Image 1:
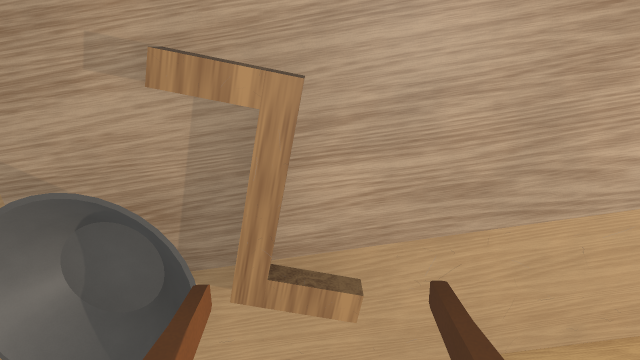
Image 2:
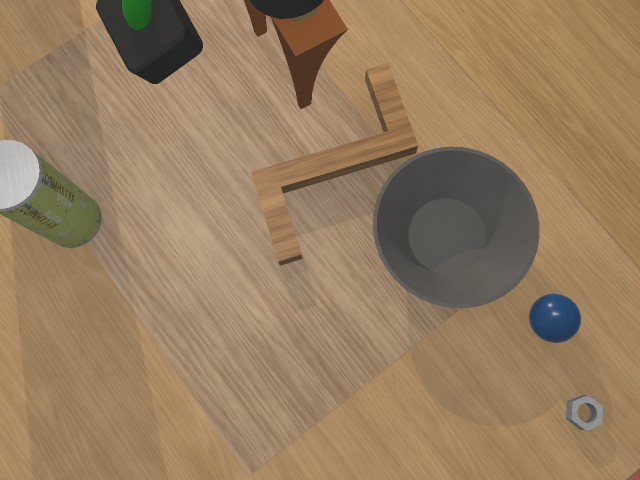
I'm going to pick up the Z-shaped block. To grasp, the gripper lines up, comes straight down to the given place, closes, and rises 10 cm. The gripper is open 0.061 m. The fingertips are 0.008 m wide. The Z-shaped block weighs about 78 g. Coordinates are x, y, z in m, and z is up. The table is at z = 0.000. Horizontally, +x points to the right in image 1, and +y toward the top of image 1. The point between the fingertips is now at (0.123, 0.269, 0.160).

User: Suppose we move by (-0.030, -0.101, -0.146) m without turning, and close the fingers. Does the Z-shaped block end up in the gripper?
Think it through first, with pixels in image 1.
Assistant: Open fingertips: (229, 299) and (318, 297)
Their height above the table: 0.014 m
Way in: a finger hits the Z-shaped block at (323, 298).
Answer: No
